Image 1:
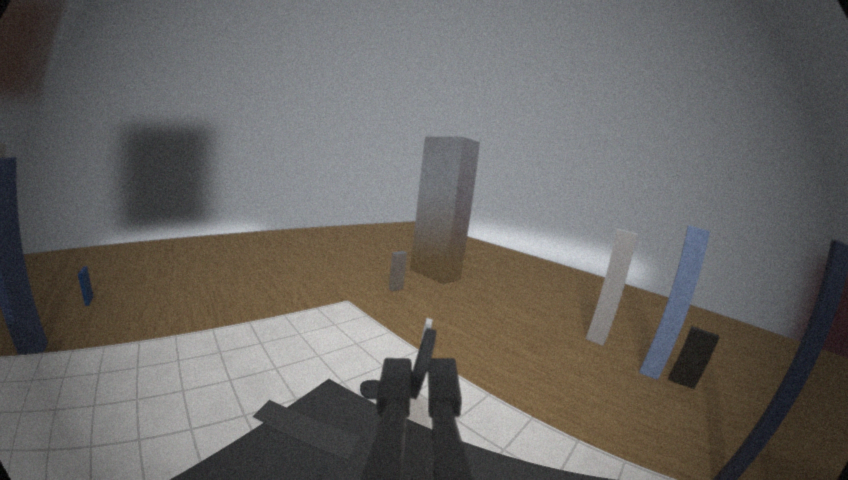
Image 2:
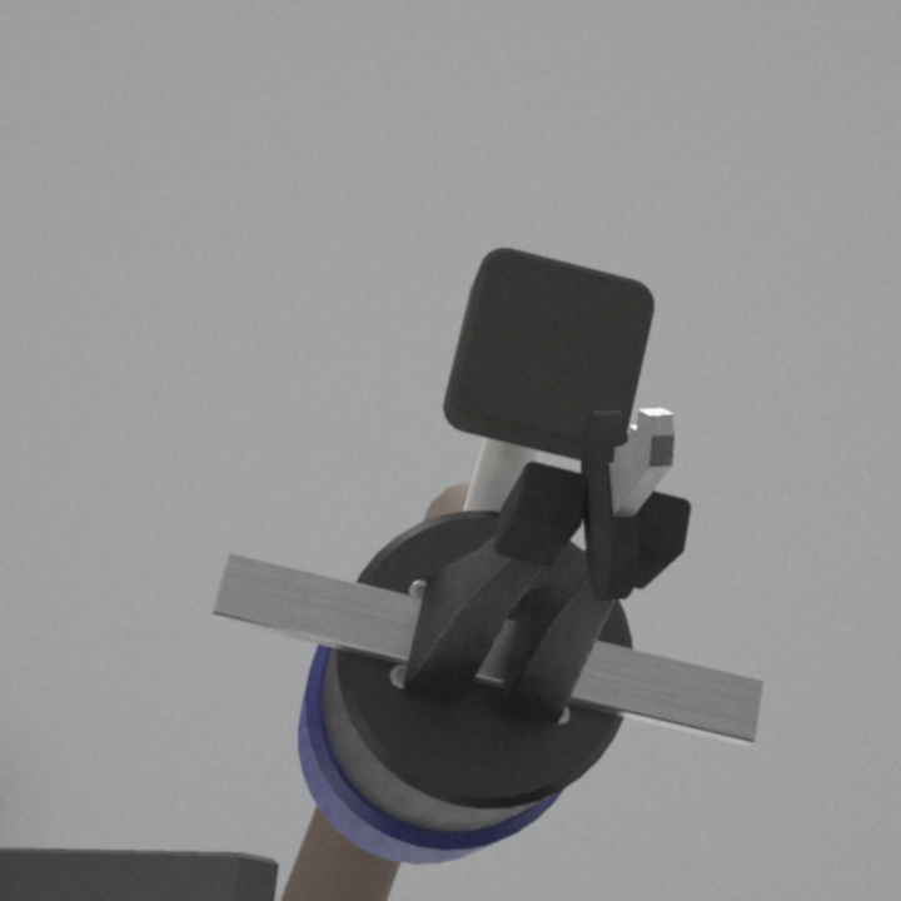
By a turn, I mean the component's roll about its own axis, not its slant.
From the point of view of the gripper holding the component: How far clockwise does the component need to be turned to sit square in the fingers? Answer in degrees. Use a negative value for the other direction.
-16.2
